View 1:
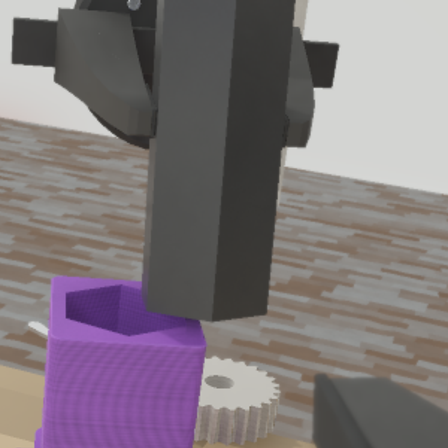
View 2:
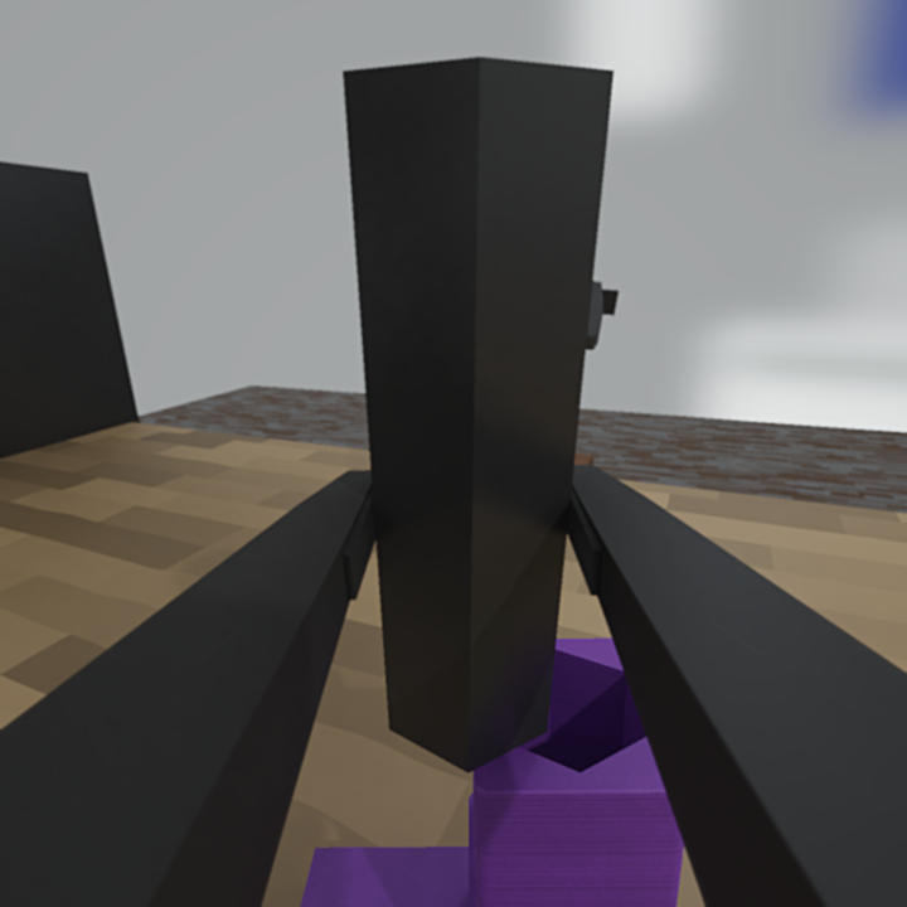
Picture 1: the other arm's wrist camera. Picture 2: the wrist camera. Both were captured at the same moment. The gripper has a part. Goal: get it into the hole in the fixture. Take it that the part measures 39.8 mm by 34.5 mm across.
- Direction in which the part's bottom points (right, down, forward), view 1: [-0.04, 0.96, 0.29]
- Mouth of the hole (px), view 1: (124,308)
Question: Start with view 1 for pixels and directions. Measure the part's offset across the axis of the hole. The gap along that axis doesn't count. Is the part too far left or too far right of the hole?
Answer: right
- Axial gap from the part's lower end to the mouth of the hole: 2.9 mm
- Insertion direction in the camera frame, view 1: [-0.08, 0.90, 0.42]
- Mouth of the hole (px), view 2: (564,701)
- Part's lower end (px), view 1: (202,304)
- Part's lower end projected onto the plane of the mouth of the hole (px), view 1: (201,313)
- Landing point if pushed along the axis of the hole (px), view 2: (467,703)
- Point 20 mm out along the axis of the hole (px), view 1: (131,244)
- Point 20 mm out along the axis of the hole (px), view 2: (566,628)
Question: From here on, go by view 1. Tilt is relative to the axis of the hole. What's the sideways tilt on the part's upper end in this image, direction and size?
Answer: Left, 2.9°
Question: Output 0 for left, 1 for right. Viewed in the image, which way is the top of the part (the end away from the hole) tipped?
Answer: 0
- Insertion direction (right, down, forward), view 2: [0.03, 0.95, 0.31]
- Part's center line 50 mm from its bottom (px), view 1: (214,131)
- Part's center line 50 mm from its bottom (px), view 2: (470,510)
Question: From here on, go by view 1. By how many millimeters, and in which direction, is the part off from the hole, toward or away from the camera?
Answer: 3.2 mm away from the camera
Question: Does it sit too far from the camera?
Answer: Yes.
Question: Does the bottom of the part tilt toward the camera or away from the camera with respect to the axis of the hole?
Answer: Toward
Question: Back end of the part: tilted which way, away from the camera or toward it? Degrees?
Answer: Away from the camera, 7.5°
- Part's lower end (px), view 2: (467,693)
